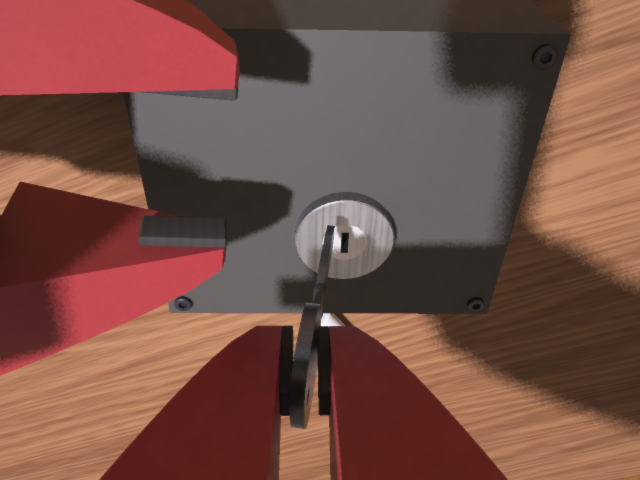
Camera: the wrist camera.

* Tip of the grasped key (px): (331, 228)
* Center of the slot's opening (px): (344, 242)
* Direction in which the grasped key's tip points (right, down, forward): [0.14, -0.69, 0.71]
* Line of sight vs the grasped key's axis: 43 degrees
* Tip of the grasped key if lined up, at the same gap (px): (346, 261)
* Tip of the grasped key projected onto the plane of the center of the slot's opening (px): (330, 210)

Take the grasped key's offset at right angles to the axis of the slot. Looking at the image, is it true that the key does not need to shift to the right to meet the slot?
No

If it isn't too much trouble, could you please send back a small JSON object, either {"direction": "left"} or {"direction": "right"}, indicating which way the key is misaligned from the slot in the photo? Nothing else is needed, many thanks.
{"direction": "left"}

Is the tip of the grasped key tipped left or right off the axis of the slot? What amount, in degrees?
9 degrees right

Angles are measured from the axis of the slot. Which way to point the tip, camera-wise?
Away from the camera.

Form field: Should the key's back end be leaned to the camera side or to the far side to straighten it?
The back end should be leaned 6° to the camera side.

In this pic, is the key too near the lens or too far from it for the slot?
Too near
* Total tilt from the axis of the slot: 11 degrees
